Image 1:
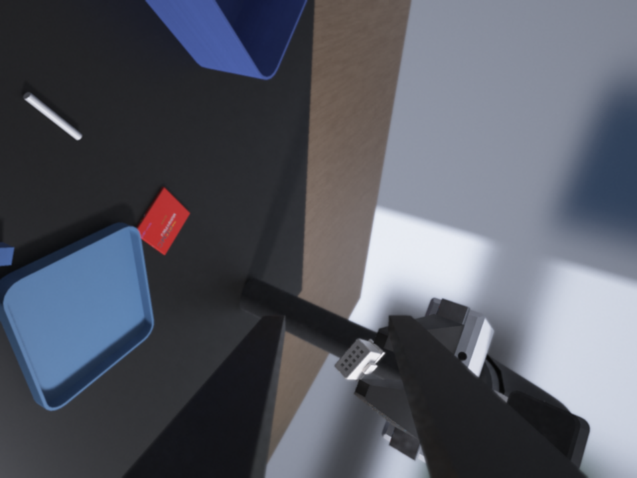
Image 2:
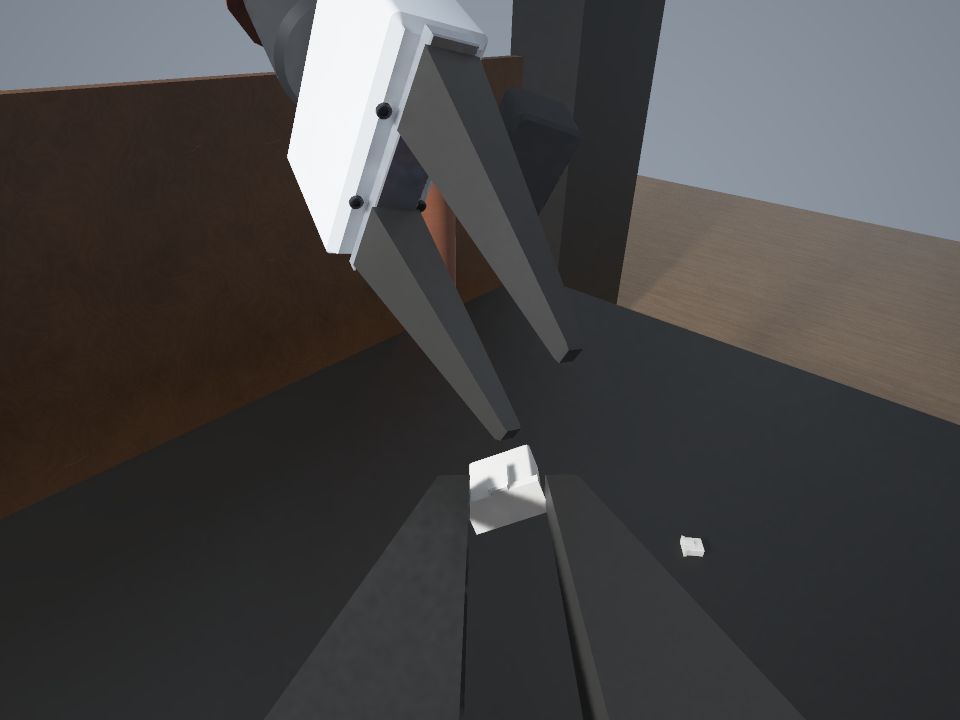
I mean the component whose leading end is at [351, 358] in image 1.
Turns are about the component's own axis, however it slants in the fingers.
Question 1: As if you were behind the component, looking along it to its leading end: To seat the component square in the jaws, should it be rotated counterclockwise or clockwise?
Clockwise

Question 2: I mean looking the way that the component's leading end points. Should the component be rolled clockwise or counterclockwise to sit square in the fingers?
Clockwise

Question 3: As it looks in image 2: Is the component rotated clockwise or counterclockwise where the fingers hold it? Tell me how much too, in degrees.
21° counterclockwise

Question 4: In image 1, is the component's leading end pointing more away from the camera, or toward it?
Toward
